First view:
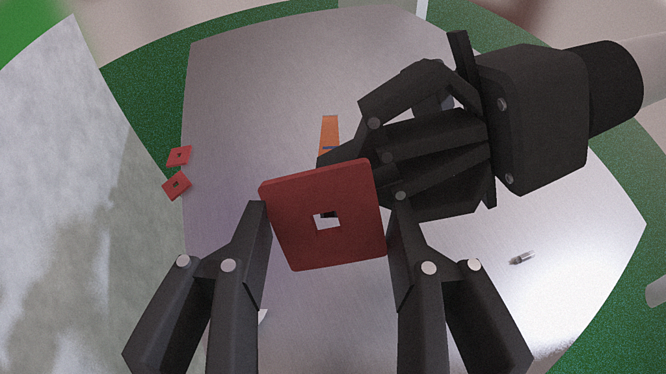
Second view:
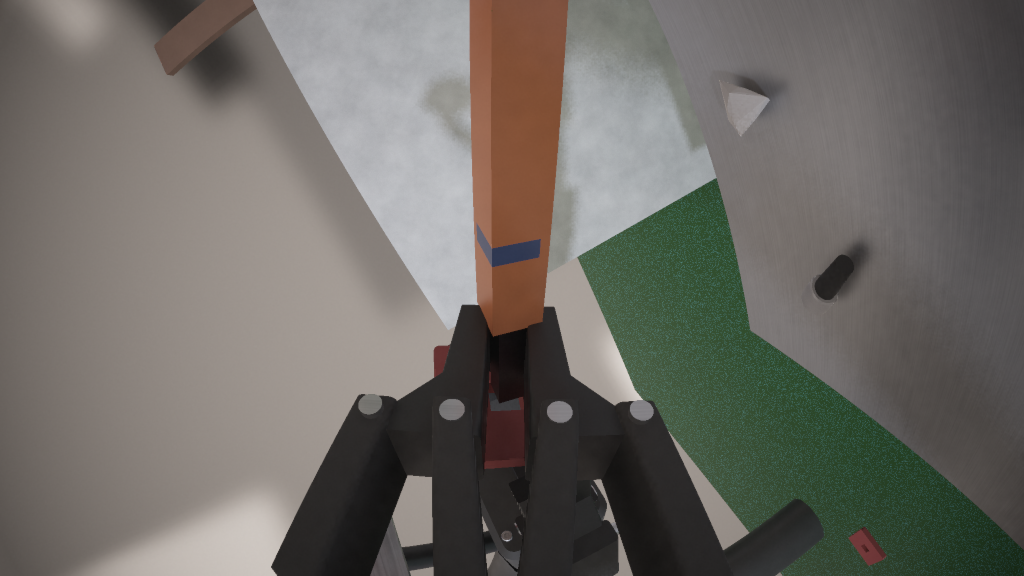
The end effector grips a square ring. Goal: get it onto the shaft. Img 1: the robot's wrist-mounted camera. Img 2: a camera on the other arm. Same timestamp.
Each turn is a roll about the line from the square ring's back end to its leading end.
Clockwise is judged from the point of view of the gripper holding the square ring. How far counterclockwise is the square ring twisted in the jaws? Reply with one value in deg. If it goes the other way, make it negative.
15
